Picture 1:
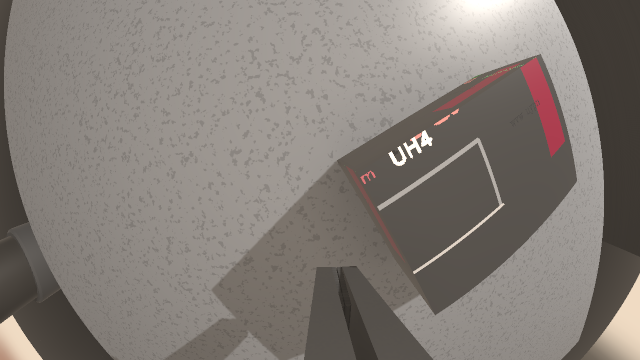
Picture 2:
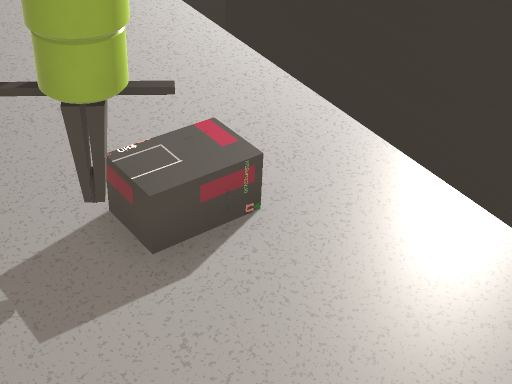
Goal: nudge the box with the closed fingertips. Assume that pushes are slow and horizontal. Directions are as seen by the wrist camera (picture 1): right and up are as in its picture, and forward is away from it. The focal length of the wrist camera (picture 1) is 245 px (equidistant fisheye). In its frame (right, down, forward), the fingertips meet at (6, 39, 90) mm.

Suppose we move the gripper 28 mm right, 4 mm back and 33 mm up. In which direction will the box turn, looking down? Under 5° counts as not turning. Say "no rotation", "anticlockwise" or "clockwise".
clockwise
